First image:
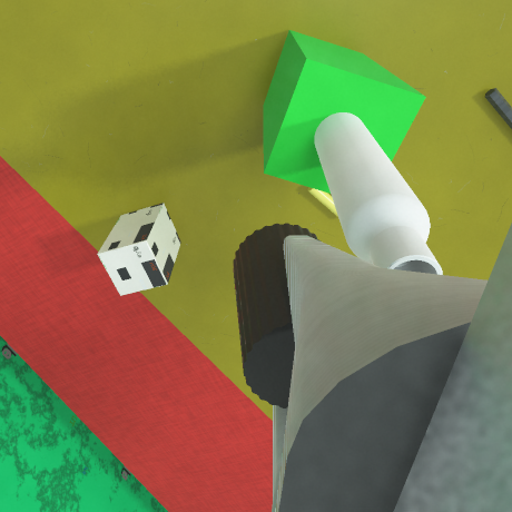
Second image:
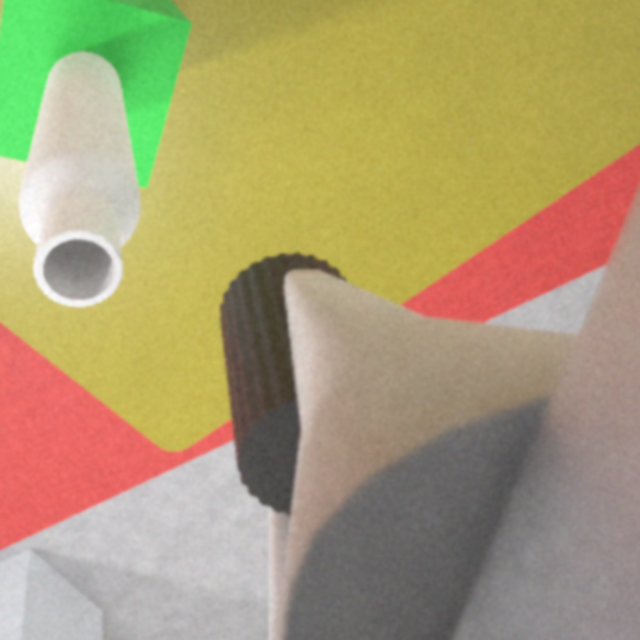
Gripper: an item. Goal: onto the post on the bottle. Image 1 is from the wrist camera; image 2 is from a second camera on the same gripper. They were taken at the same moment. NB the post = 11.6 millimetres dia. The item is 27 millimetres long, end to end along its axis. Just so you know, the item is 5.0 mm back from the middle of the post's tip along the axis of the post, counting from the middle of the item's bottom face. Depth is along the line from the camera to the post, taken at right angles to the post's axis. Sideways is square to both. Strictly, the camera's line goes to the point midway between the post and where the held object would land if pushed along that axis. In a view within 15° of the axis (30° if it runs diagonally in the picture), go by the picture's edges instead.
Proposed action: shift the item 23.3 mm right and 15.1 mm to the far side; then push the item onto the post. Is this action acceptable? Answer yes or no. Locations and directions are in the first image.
No. Tilt the item's tail end 6° left and 3° to the near side, pivoting on its leading end. Then make that move, and slide it straight on.
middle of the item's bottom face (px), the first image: [279, 263]
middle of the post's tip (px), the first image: [412, 279]
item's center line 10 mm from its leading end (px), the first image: [287, 295]
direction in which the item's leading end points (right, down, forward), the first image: [0.00, -0.51, 0.86]
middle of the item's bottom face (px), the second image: [285, 310]
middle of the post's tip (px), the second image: [78, 270]
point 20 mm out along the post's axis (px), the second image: [75, 363]
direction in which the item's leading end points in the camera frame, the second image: [0.00, -0.51, 0.86]
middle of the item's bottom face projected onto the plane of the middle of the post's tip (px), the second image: [276, 291]
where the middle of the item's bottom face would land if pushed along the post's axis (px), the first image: [278, 250]
